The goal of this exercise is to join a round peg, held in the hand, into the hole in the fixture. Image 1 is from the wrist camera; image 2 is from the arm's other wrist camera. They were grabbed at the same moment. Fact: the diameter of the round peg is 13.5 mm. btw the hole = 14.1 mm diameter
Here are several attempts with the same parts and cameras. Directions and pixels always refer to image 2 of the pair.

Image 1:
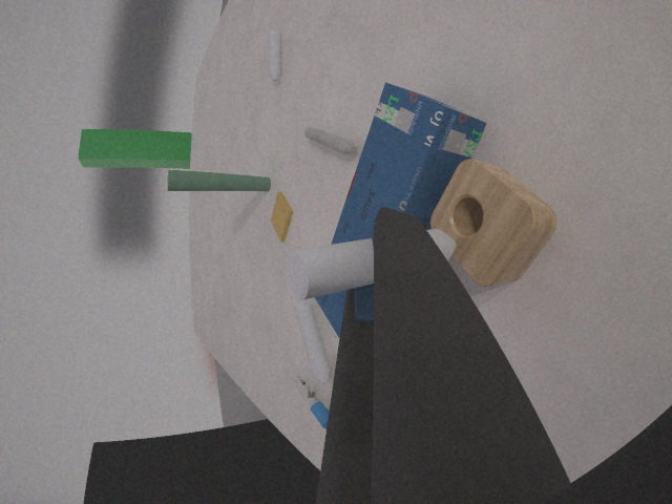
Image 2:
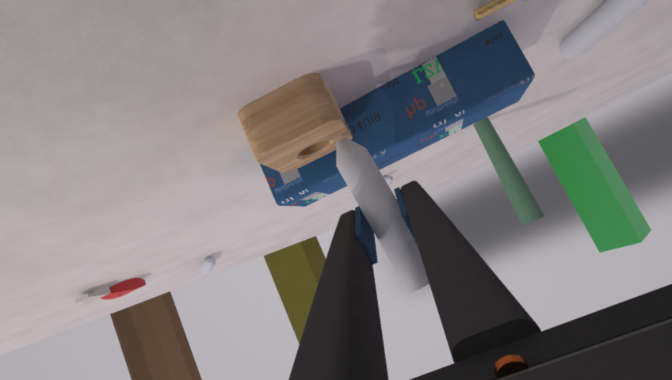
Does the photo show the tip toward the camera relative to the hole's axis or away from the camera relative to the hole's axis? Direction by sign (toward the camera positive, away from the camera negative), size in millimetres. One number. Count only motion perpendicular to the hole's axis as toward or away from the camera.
3.5

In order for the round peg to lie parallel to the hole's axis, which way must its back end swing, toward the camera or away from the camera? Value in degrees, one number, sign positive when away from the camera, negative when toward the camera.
5
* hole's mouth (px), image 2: (315, 149)

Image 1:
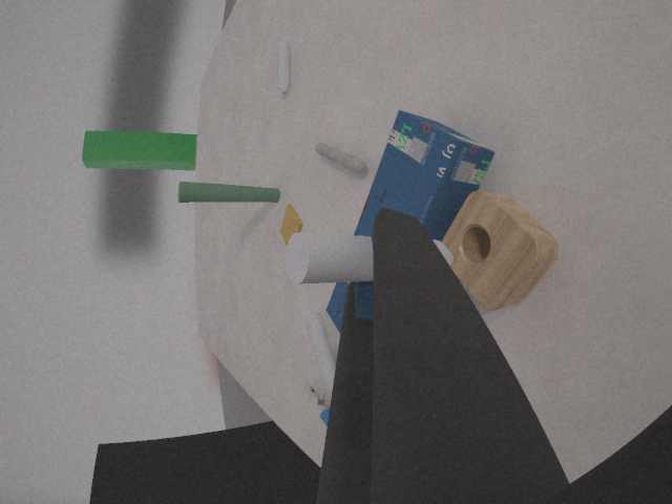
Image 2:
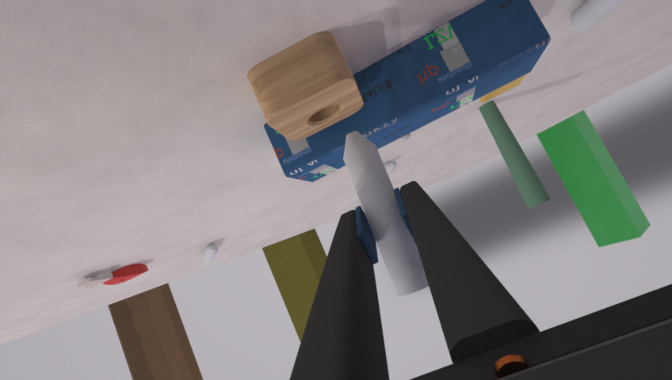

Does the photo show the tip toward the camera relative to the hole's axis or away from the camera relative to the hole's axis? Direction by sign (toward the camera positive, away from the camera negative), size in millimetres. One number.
1.2
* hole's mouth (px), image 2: (325, 115)

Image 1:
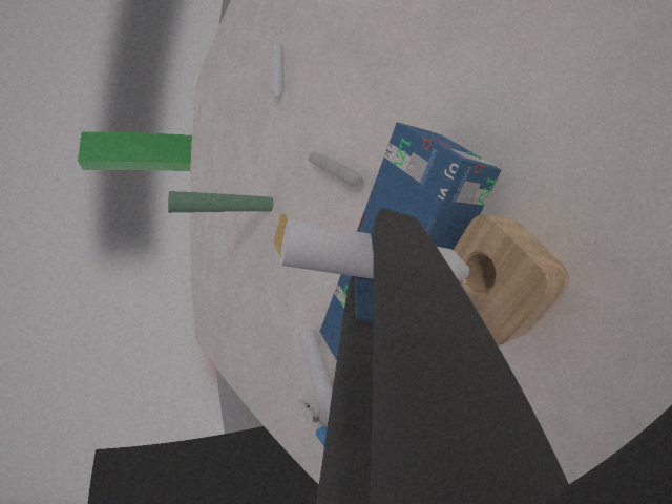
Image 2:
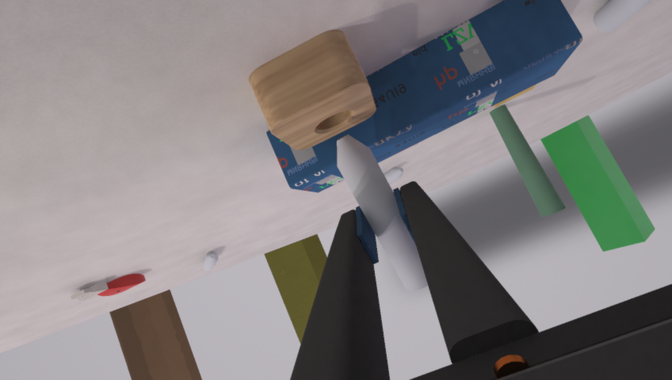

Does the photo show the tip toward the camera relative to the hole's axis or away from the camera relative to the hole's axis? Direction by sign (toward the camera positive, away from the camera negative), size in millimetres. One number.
-1.7

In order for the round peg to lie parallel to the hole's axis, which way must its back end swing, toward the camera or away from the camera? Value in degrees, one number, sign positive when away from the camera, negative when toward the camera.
-19
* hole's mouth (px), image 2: (335, 122)

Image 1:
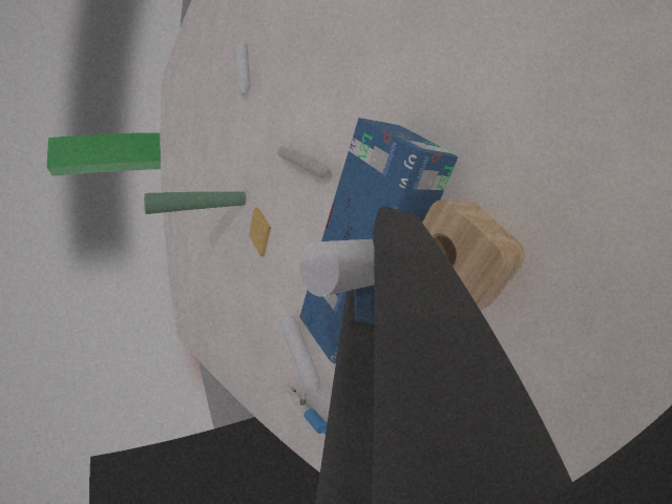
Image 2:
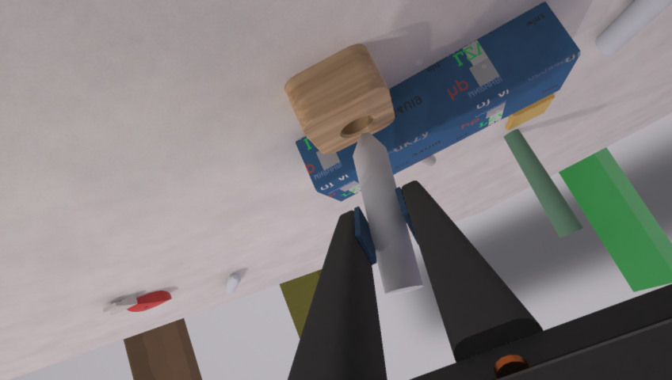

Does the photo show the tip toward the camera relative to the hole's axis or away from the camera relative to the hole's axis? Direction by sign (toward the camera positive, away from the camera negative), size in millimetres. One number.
-1.8

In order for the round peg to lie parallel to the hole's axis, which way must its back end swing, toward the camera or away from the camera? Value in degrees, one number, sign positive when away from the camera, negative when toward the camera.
9
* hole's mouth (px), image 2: (358, 127)

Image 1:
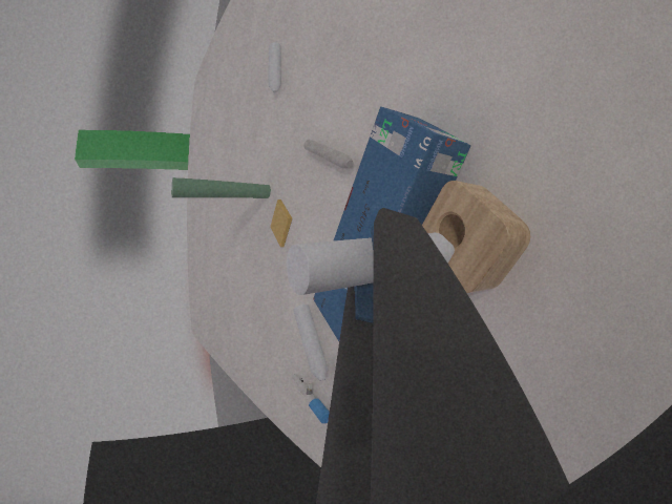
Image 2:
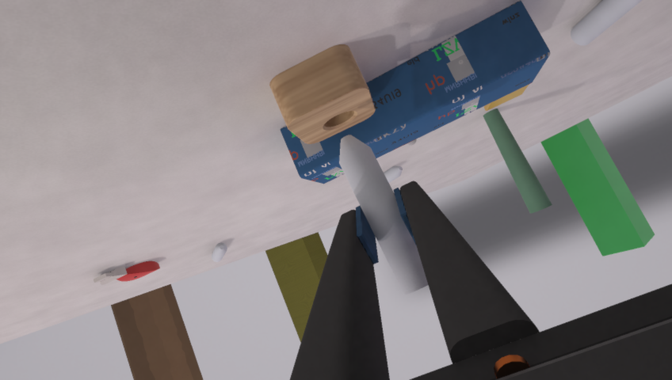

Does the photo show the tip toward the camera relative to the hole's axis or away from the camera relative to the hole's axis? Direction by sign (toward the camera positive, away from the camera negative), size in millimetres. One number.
11.7

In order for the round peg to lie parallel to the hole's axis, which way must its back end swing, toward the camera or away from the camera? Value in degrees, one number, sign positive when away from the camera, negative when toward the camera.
3
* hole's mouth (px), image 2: (340, 120)
